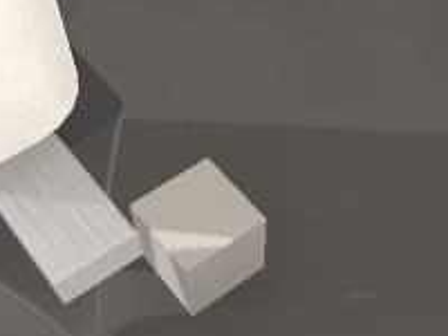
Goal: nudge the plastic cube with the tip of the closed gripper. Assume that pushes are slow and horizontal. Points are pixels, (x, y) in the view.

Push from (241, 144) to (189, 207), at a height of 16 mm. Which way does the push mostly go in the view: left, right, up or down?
down

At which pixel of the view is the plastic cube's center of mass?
(199, 237)

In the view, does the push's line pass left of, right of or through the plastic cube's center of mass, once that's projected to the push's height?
Left of it

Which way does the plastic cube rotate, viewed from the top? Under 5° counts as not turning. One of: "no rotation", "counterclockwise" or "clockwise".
counterclockwise
